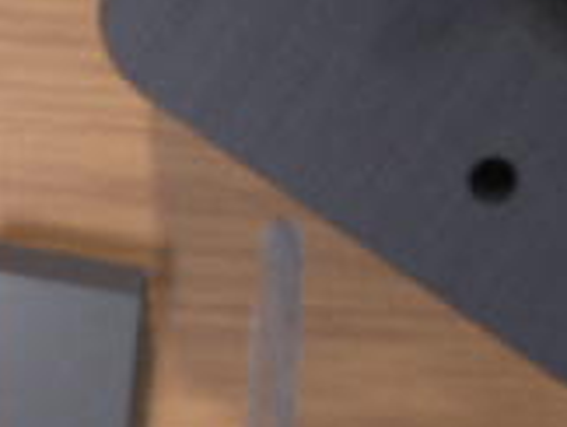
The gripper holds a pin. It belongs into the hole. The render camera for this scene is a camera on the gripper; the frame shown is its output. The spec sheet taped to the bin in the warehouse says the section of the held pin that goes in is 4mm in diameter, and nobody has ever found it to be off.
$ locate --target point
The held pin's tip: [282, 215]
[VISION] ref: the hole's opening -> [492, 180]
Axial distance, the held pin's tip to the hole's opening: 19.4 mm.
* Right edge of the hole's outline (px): [518, 180]
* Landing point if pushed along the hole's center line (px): [289, 138]
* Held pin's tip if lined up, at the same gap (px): [504, 259]
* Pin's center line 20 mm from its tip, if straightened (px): [272, 312]
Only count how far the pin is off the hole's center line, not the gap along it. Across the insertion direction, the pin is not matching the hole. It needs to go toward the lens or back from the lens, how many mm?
Back from the lens, 5.4 mm.
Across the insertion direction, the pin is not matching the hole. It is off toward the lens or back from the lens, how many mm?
Toward the lens, 5.4 mm.
